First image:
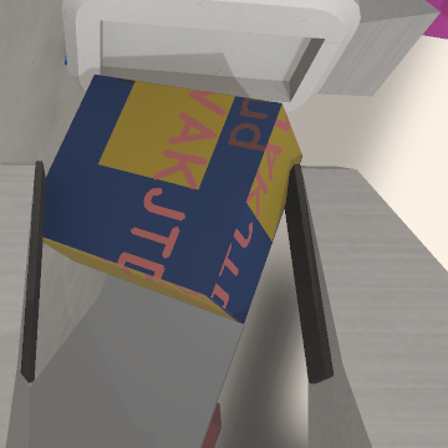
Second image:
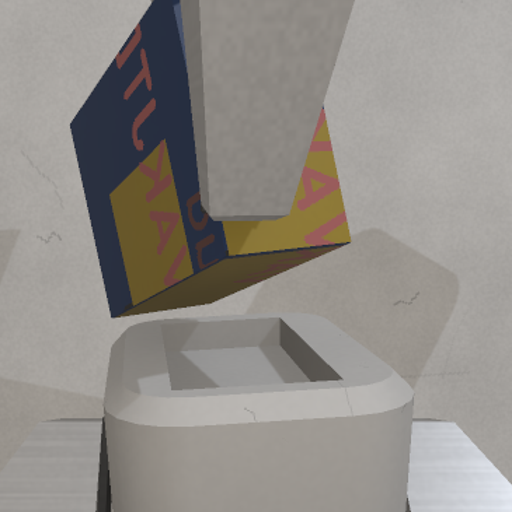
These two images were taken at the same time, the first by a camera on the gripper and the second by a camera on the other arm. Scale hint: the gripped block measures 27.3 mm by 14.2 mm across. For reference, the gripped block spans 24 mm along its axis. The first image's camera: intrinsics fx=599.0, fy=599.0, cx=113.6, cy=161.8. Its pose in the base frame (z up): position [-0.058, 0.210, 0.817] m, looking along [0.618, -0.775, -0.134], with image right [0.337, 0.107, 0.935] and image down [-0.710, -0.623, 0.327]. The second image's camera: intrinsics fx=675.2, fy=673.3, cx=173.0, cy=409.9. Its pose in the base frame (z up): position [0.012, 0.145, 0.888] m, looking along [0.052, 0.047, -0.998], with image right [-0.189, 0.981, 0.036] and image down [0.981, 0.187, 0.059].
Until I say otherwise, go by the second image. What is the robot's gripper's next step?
Tilt the gripped block's tail end 11° right and 17° toward the camera, pivoting on its leading end. Roll it 26° clockwise, as seen from its tail end. Shift the gripped block 0.0019 m right. Then guide it straight in.

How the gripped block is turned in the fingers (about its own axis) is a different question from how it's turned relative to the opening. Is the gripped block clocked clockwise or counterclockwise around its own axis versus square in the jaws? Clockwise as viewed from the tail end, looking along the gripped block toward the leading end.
counterclockwise

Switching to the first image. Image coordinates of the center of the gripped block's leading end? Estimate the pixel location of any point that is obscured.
(196,113)

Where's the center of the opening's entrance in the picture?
(202,64)

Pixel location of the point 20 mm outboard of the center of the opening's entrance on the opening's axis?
(199,196)

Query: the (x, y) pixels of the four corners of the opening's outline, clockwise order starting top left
(100,20), (325,38), (290,102), (100,86)

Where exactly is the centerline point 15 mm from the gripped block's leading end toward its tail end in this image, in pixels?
(156,211)

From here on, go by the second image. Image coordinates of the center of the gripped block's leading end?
(216,285)

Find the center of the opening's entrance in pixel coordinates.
(235,347)

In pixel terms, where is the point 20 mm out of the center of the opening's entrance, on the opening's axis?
(232,155)

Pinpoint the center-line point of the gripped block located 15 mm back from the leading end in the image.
(187,148)

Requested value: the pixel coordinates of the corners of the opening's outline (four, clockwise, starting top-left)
(160,324), (279,317), (344,379), (171,390)

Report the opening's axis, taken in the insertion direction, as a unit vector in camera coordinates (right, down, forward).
[0.05, 0.94, 0.33]

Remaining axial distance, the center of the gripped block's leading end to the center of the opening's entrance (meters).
0.0069 m

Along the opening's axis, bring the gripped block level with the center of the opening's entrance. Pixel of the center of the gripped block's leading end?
(218,347)

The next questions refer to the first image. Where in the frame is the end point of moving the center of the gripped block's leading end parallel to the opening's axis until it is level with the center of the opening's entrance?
(197,72)
